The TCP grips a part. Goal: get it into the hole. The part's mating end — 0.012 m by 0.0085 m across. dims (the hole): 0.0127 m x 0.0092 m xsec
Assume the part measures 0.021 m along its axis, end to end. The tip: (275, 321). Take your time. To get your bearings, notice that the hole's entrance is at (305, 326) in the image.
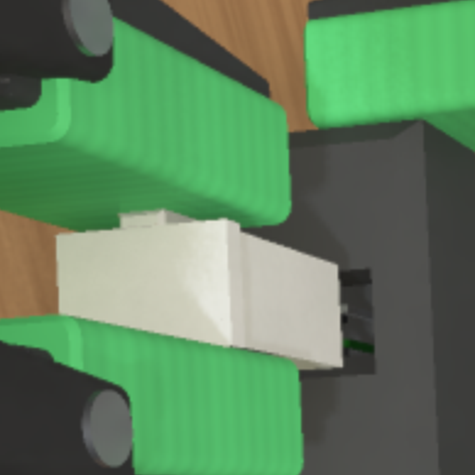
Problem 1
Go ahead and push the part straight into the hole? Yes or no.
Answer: Yes. It's lined up and straight, so slide it straight in.
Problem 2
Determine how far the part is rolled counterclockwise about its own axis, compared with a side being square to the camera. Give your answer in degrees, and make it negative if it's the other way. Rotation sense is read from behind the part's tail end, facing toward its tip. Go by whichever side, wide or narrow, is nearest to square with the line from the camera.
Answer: +17
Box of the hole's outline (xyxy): [236, 268, 375, 383]
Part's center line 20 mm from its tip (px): (148, 290)
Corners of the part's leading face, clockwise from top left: (207, 276), (339, 265), (344, 367), (212, 376)
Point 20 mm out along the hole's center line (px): (188, 296)
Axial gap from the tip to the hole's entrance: 5 mm
